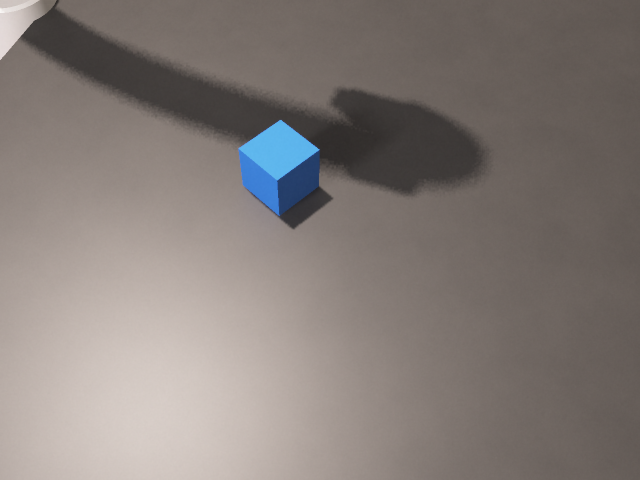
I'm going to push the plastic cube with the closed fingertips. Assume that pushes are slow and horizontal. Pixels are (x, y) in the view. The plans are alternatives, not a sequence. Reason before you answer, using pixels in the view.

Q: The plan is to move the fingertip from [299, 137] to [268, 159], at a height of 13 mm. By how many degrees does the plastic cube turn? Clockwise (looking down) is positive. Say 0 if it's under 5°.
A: Center of mass: [279, 167]
Looking along the push, its line passes 19 mm right of the center of mass.
Pushing on the right turns it counterclockwise.
Answer: -29

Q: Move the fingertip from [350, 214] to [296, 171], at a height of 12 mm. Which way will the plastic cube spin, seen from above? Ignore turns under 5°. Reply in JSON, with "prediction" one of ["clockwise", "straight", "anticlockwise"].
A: Center of mass: [279, 167]
Looking along the push, its line passes 13 mm right of the center of mass.
Pushing on the right turns it counterclockwise.
Answer: {"prediction": "anticlockwise"}

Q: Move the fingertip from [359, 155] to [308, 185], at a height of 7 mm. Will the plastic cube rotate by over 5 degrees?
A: Center of mass: [279, 167]
Looking along the push, its line passes 18 mm left of the center of mass.
Pushing on the left turns it clockwise.
Answer: Yes.

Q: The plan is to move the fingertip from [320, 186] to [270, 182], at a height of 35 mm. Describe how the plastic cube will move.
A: Center of mass: [279, 167]
Looking along the push, its line passes 26 mm left of the center of mass.
Pushing on the left turns it clockwise.
Answer: It slides, and turns clockwise by about 35° (seen from above).
